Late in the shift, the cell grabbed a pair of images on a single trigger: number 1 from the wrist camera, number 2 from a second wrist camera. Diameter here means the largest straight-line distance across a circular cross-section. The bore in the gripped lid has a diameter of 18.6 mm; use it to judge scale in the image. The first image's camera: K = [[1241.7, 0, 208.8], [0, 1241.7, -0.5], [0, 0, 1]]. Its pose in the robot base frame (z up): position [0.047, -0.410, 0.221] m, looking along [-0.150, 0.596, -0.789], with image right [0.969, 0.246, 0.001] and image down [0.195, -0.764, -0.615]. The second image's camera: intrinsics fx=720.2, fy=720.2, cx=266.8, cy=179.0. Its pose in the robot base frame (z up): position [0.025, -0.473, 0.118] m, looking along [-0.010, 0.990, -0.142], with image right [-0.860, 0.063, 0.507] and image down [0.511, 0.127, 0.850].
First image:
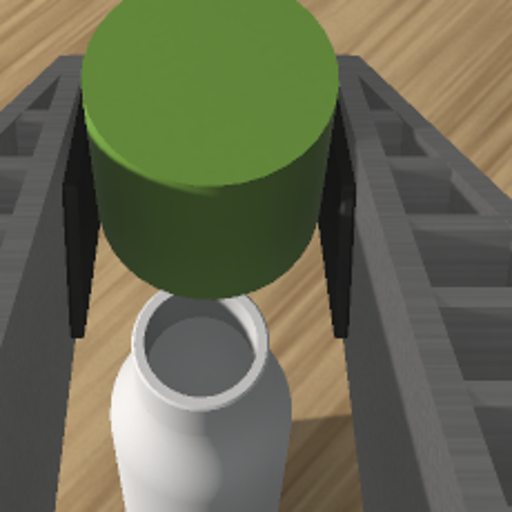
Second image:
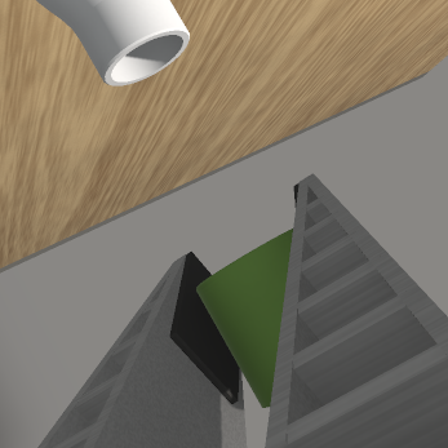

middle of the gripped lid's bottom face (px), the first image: [208, 197]
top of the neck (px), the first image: [200, 341]
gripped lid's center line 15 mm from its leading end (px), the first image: [209, 116]
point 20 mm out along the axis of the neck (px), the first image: [199, 271]
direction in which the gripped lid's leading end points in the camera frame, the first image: [0.00, 0.61, 0.79]
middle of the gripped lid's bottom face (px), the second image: [252, 254]
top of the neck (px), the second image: [147, 59]
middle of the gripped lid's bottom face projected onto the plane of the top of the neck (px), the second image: [139, 61]
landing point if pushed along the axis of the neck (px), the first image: [208, 351]

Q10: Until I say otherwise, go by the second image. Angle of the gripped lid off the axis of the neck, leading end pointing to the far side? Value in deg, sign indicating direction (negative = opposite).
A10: 0

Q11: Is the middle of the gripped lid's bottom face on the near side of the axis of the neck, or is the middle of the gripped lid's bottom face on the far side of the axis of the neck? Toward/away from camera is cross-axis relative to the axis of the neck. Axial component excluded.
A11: near side
